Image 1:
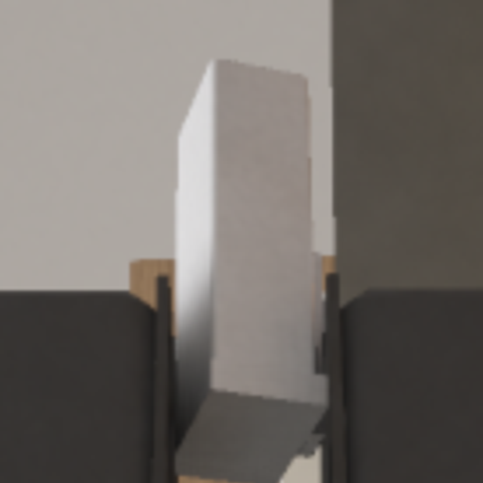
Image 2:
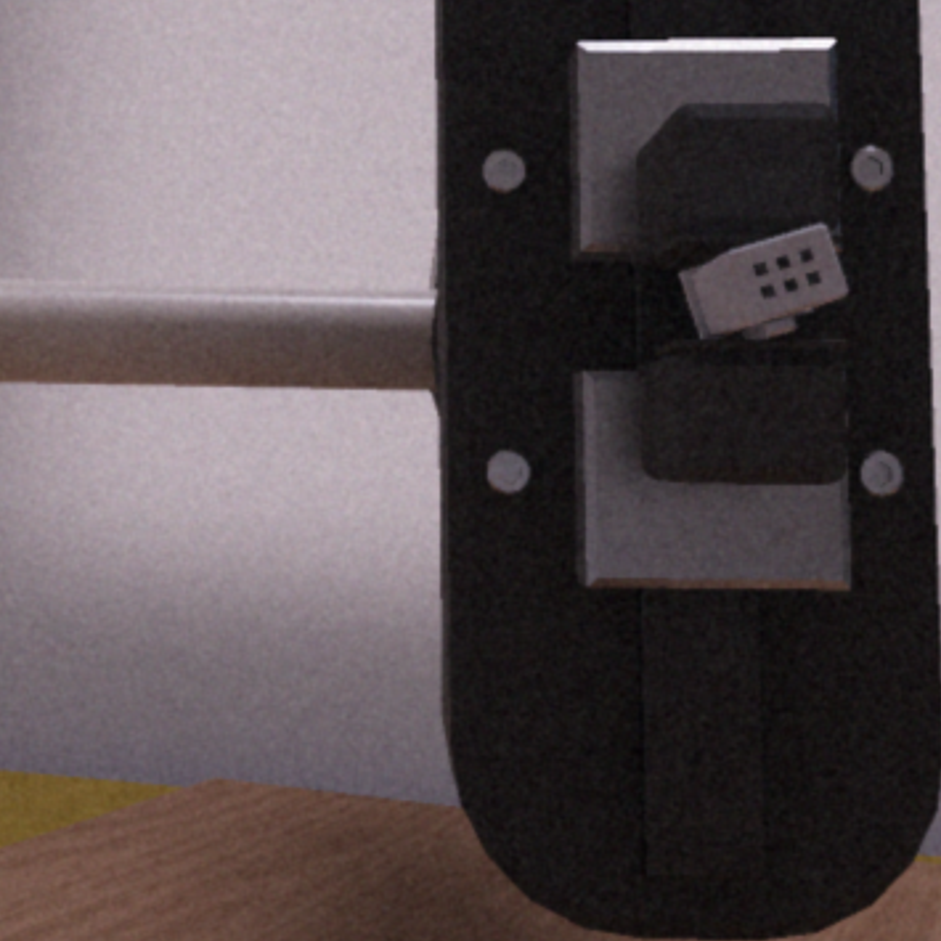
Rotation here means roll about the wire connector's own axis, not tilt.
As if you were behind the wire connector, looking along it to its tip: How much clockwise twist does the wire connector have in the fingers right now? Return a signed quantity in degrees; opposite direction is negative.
17
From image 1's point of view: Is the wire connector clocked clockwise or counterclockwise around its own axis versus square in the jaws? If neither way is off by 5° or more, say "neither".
Clockwise
